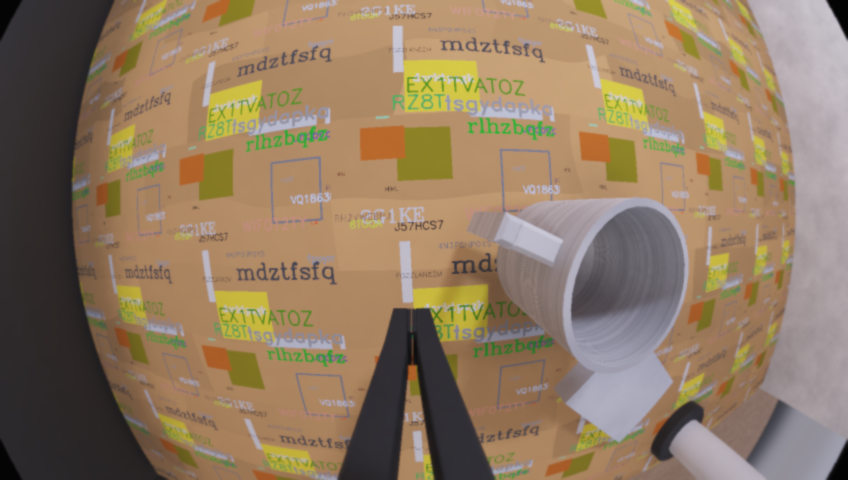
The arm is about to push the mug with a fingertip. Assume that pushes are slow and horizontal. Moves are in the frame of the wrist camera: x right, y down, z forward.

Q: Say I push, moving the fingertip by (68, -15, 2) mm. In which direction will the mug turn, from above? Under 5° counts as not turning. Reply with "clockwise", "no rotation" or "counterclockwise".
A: no rotation

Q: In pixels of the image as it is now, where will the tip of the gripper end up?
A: (559, 287)

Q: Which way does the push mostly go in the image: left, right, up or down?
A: right

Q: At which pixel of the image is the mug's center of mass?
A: (570, 265)

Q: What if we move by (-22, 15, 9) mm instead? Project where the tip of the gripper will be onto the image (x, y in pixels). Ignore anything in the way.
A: (366, 348)

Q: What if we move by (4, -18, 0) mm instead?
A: (419, 284)

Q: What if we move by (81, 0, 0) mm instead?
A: (580, 317)

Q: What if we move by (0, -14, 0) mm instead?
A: (411, 293)

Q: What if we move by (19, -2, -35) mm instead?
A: (467, 349)

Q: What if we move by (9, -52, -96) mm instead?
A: (463, 95)

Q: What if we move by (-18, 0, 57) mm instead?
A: (386, 299)

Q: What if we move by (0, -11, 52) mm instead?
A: (415, 283)
